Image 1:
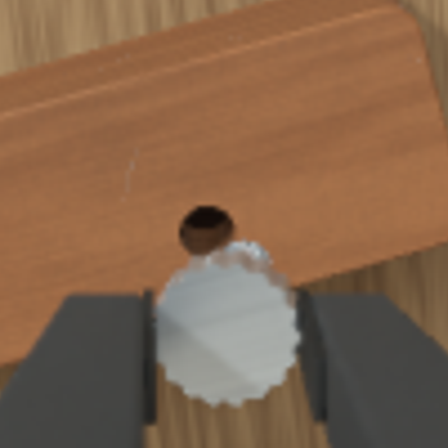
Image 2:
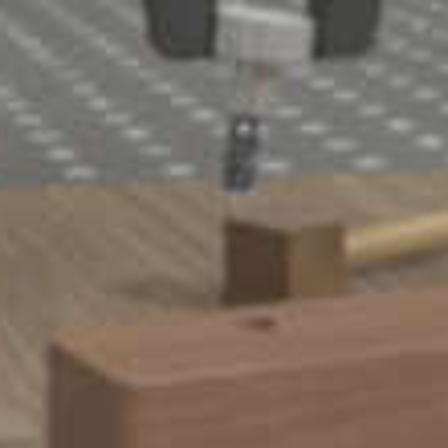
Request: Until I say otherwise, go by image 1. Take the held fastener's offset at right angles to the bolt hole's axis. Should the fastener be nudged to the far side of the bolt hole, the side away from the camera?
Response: Yes

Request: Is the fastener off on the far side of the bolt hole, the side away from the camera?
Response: No

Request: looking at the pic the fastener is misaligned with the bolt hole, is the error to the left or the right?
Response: to the right

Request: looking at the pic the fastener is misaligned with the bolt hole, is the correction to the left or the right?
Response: to the left

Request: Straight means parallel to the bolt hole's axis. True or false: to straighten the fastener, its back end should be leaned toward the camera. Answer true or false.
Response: false

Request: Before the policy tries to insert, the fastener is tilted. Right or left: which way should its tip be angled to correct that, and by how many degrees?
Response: Left, 7 degrees

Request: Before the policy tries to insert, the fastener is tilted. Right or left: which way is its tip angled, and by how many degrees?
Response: Right, 7 degrees
